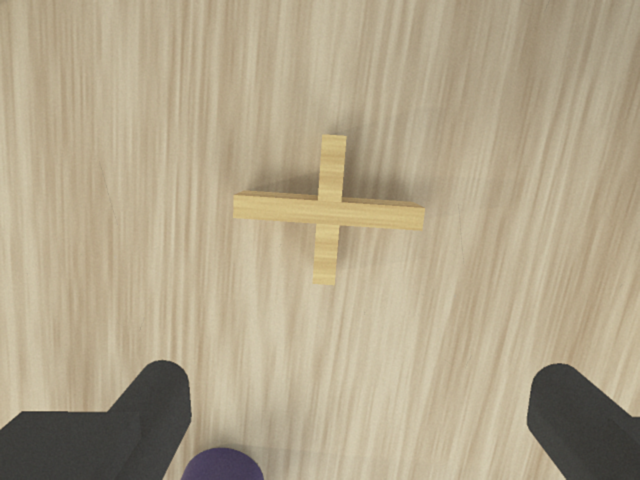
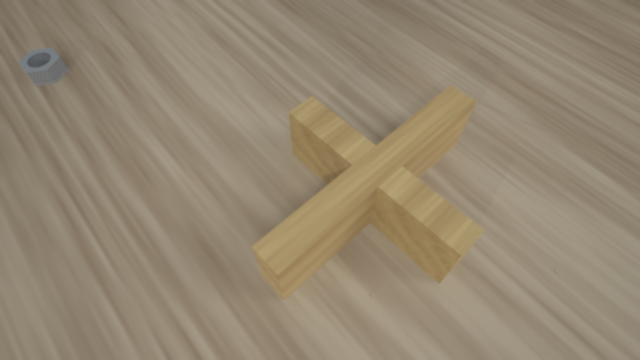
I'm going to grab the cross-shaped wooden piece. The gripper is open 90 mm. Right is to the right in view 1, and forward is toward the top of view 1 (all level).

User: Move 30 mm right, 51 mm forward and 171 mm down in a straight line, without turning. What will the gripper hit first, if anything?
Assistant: The cross-shaped wooden piece
